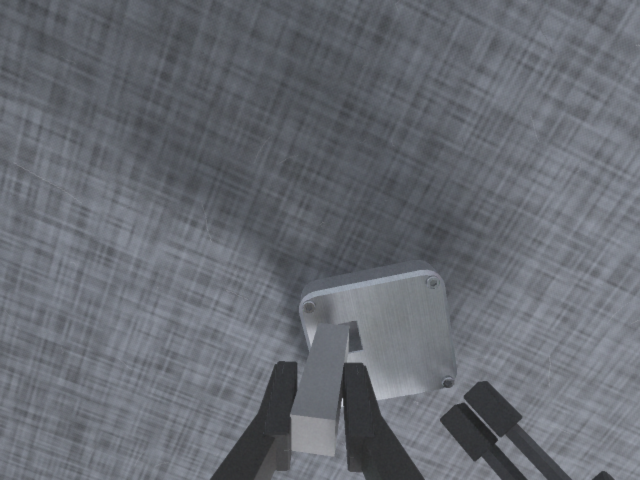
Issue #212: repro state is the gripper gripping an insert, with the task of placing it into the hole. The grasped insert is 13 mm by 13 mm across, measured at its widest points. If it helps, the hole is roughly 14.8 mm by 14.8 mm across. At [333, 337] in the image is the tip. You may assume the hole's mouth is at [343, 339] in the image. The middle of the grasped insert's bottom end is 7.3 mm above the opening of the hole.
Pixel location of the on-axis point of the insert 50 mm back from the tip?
[313, 430]

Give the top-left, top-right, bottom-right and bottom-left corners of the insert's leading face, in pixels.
[318, 322], [349, 325], [348, 352], [318, 349]

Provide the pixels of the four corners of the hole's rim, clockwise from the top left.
[323, 327], [356, 321], [362, 350], [330, 356]

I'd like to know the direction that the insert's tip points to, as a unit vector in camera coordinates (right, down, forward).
[0.15, -0.28, 0.95]

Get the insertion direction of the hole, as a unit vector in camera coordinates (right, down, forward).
[0.02, -0.26, 0.96]

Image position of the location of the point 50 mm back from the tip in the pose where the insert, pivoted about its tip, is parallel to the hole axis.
[336, 428]

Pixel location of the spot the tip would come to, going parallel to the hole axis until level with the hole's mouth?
[333, 329]

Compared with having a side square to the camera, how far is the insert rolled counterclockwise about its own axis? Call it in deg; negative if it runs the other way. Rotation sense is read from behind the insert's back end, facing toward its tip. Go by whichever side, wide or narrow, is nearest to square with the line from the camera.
9

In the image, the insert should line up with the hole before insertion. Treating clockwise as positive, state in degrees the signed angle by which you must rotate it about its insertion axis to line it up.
-13°

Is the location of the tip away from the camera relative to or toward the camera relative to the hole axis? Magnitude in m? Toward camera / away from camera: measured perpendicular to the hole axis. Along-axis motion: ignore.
Toward, 0.0051 m

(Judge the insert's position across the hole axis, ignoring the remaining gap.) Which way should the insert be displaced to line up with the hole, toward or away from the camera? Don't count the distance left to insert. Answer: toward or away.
away

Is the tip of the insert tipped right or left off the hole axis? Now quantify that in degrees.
Right, 8°

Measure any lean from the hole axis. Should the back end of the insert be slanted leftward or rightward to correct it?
It should be slanted rightward.
